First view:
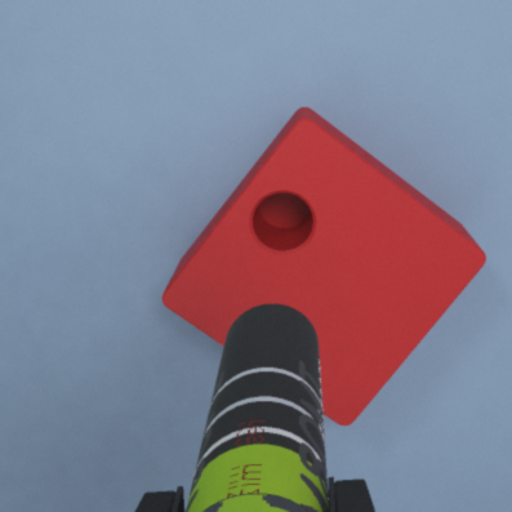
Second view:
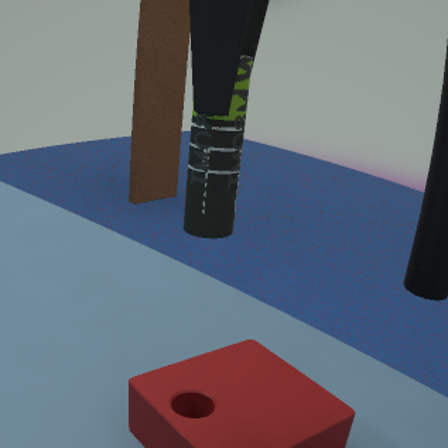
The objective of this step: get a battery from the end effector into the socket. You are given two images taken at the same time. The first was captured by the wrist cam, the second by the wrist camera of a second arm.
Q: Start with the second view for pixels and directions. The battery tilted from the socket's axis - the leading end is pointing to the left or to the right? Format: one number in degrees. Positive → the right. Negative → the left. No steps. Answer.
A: 0
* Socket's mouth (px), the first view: (282, 222)
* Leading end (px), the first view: (272, 346)
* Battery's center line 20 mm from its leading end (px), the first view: (267, 406)
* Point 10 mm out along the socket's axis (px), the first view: (282, 232)
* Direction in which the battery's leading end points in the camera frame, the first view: [-0.07, -0.15, 0.99]
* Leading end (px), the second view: (207, 230)
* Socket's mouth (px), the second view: (193, 403)
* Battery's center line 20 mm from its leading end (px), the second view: (212, 178)
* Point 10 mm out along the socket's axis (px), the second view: (194, 384)
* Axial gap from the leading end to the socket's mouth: 79 mm
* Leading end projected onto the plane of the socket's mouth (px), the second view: (193, 403)
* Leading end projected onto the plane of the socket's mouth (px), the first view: (282, 223)
